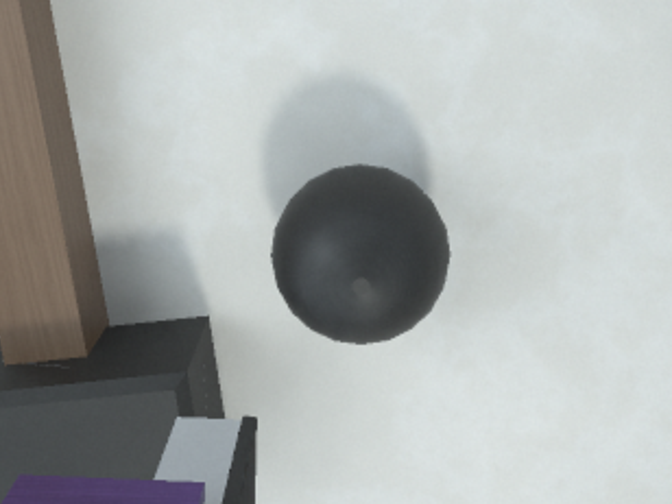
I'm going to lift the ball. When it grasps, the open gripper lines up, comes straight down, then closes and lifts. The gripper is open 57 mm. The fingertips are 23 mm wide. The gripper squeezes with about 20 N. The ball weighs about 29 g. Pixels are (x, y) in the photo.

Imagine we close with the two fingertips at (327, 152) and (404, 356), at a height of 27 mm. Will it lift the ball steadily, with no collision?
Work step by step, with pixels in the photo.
Way in: clear.
The fingers overlap it by 18 mm from their tips.
Width at the pads: 43 mm
Once gripped, the pads press on it about 10° from head-on.
Weight: about 29 g
Center of mass: (360, 253), 2 mm horizontally from the middle of where it's gripped
The pads can hold that.
Answer: Yes.
